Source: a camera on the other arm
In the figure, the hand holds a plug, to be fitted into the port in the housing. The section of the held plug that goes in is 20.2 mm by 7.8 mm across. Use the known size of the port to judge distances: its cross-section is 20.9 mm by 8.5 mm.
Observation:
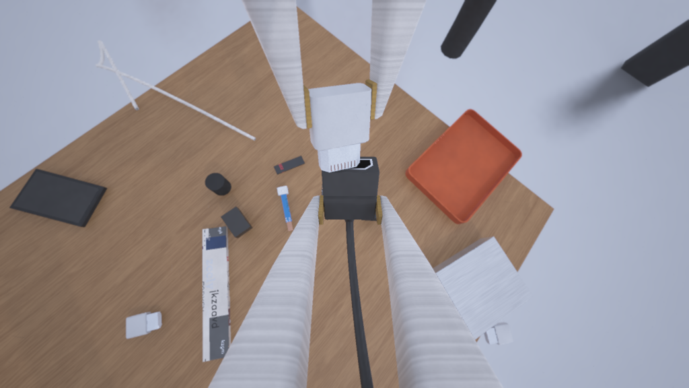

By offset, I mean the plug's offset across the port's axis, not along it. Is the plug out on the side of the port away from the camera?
No

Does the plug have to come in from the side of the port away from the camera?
No

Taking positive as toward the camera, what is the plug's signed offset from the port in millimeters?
+2.5 mm

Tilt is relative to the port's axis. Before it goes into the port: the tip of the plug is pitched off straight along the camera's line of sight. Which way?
Away from the lens

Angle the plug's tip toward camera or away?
toward

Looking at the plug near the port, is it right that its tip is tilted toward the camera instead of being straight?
No

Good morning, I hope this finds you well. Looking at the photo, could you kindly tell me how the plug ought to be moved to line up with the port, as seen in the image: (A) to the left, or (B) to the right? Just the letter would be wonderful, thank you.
B

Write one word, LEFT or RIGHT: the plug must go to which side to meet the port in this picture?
RIGHT

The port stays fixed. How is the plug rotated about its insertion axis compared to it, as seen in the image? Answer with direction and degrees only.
counterclockwise 20.2 degrees

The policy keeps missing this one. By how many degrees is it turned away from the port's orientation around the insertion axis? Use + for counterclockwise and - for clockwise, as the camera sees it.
20.2°
